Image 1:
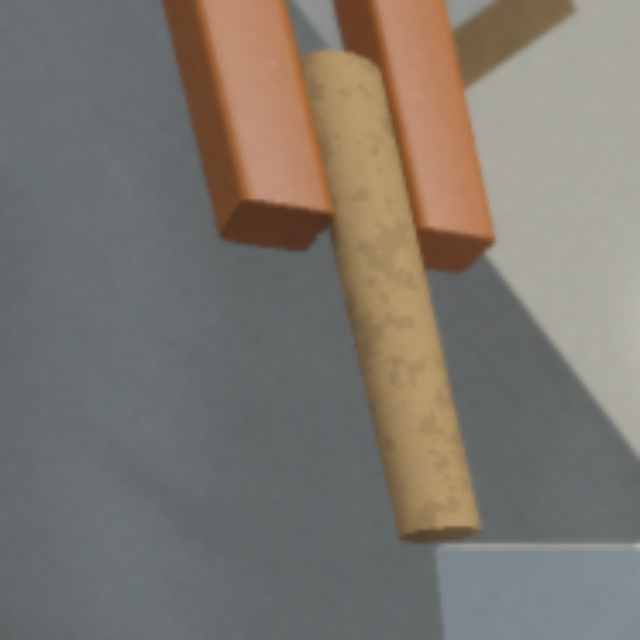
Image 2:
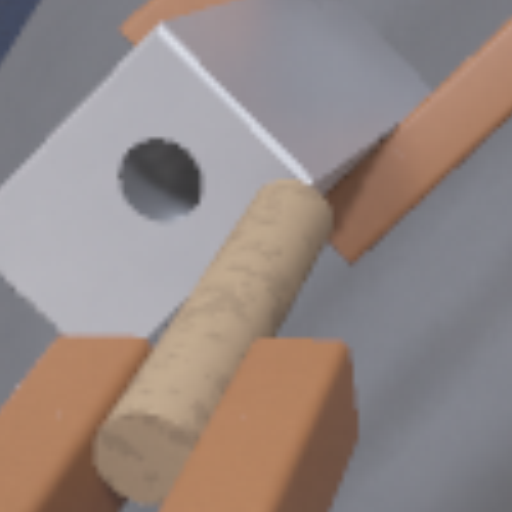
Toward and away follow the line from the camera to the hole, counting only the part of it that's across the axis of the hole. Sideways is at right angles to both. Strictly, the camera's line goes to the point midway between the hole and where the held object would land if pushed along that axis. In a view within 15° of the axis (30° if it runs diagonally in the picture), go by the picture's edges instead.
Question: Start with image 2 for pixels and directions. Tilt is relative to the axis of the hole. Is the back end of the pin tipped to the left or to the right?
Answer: right

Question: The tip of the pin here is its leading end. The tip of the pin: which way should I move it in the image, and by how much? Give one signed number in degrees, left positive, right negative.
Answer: -3°

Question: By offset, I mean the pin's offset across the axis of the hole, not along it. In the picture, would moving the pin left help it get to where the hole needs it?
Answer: Yes

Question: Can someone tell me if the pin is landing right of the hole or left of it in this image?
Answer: It's landing right of it.

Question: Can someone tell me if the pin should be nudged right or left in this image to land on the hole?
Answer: It should be nudged left.

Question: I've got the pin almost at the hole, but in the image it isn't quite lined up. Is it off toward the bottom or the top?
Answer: bottom

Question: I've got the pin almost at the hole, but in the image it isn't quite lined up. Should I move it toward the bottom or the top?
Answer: top

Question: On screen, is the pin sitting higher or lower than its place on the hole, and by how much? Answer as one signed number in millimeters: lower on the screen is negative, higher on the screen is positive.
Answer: -3.1 mm

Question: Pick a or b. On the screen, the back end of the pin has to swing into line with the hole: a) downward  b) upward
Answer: b

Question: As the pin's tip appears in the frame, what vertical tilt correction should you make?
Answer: Tip tilted down
